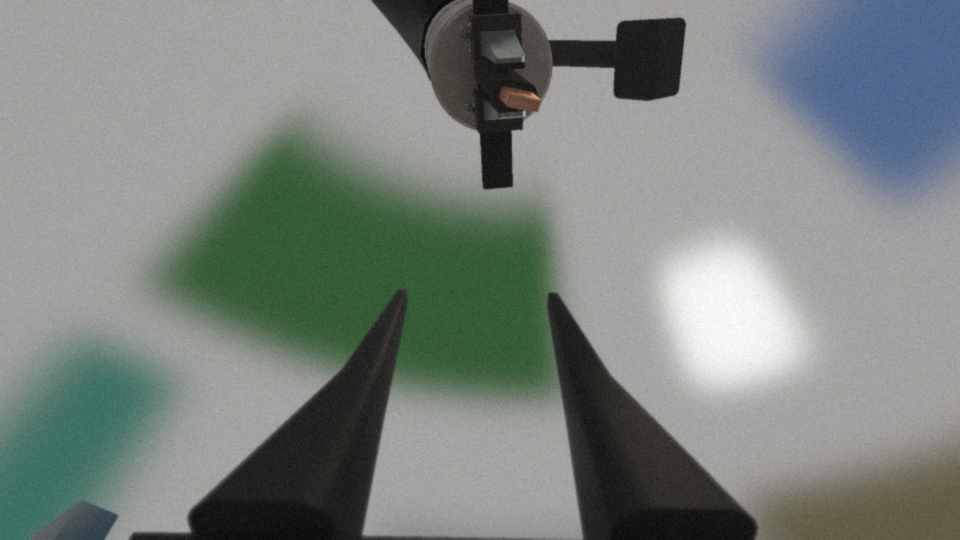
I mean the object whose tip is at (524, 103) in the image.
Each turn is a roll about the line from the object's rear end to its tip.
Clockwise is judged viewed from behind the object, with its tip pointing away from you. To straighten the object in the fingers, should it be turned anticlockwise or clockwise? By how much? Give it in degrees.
16° clockwise
